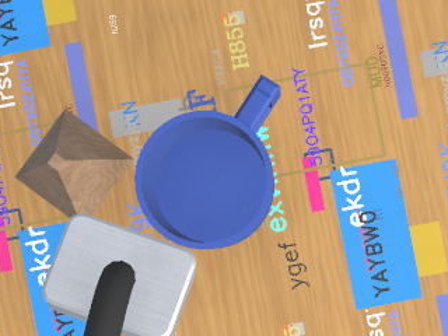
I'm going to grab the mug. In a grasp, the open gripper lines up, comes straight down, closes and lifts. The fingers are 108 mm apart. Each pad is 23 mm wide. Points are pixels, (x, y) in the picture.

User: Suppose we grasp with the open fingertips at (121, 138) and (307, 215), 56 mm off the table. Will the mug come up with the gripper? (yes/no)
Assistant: yes
